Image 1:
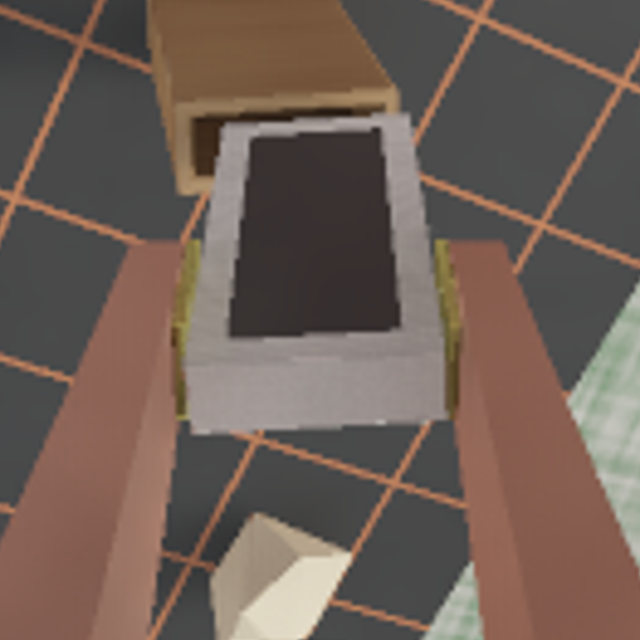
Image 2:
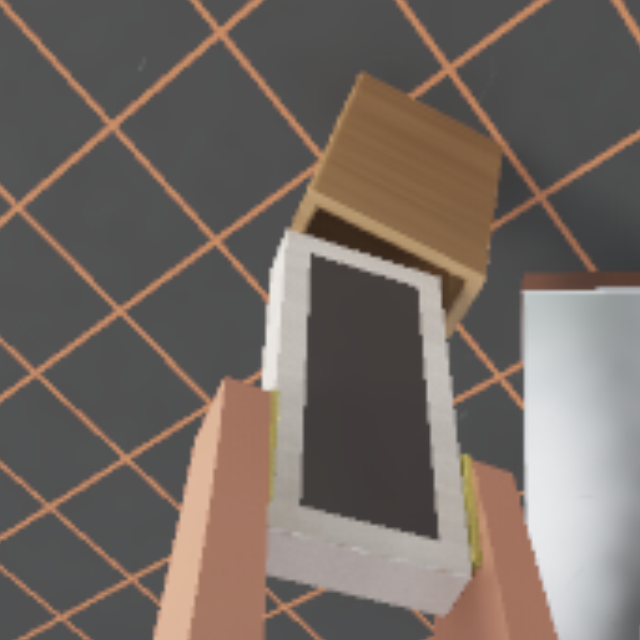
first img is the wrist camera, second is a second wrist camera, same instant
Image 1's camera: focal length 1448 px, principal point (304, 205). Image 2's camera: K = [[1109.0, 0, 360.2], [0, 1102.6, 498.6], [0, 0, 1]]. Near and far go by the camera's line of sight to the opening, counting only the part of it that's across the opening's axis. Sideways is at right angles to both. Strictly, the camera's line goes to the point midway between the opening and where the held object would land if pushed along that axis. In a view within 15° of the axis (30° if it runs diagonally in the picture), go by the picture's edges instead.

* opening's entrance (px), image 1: (288, 142)
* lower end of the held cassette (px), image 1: (318, 145)
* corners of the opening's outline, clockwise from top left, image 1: (192, 118), (382, 105), (380, 165), (194, 178)
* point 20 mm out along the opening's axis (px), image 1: (311, 197)
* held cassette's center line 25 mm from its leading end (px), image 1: (317, 219)
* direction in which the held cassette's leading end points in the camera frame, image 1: [0.01, -0.42, 0.91]
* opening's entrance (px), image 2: (381, 267)
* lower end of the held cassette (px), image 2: (355, 273)
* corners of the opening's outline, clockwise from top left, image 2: (317, 207), (467, 282), (441, 324), (295, 253)
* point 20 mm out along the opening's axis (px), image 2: (363, 329)
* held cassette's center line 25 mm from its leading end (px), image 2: (356, 365)
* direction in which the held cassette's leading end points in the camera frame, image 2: [-0.01, -0.70, 0.71]
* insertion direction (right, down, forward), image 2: [0.15, -0.64, 0.76]
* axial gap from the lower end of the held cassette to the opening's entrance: 0.0041 m
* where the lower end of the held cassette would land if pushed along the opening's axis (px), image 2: (359, 261)
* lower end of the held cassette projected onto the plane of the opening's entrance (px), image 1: (313, 135)

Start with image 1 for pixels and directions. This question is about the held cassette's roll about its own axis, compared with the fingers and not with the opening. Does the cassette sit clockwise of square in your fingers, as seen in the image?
No

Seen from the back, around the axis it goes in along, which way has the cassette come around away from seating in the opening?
Counterclockwise

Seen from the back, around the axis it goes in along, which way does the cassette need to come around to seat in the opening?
Clockwise

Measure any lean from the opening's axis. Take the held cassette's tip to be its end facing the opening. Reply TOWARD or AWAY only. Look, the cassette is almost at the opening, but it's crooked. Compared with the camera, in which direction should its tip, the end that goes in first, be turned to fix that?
TOWARD

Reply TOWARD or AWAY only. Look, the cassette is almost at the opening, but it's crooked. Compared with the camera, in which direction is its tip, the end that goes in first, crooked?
AWAY
